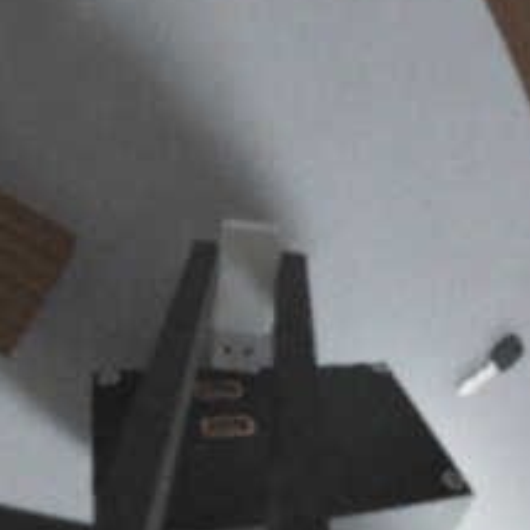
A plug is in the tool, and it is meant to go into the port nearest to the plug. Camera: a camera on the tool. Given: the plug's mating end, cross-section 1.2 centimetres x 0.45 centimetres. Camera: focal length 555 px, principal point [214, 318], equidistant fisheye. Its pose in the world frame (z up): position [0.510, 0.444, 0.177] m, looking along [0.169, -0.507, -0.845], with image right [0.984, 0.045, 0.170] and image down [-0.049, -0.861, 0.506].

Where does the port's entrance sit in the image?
[227, 426]
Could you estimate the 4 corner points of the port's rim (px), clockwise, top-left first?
[204, 421], [247, 419], [250, 430], [207, 433]
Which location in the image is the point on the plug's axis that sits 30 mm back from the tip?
[248, 256]
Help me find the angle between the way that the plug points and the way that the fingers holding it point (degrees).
96.5°
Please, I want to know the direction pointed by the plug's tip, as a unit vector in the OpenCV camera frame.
[-0.09, 0.91, 0.40]
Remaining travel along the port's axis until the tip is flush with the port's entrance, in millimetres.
24.7 mm
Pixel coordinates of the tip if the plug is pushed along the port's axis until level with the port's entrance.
[226, 436]
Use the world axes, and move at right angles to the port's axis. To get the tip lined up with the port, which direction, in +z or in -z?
-z
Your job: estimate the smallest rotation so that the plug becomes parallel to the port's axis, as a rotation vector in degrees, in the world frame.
[6, 0, 1]
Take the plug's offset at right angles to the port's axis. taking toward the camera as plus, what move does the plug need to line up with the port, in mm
-4.7 mm
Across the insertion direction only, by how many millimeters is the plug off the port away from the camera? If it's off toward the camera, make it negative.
-4.7 mm
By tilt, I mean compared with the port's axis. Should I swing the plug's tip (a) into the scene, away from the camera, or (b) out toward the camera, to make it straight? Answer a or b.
a
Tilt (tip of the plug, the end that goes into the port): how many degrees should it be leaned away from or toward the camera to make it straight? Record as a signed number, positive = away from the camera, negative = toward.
6.5°
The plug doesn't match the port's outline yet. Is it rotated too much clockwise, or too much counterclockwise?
It's rotated too much clockwise.
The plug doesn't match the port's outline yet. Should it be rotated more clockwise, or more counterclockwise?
It should be rotated more counterclockwise.
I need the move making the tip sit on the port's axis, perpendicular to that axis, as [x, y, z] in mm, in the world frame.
[1.2, -0.1, -4.5]
